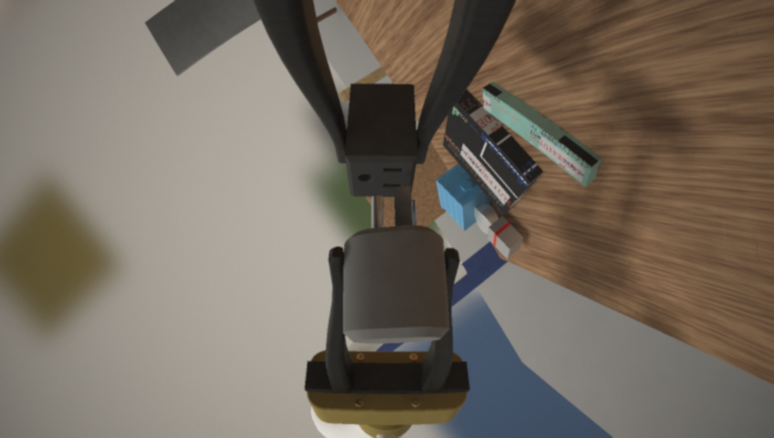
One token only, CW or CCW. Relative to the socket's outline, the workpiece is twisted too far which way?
CCW

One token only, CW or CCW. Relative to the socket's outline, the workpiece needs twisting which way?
CW

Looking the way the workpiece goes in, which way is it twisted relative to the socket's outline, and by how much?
Counterclockwise, 13°

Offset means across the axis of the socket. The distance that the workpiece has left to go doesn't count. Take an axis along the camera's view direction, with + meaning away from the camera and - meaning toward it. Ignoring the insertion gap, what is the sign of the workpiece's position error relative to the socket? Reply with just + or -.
-

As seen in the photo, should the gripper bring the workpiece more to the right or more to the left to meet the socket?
It should bring it more to the left.
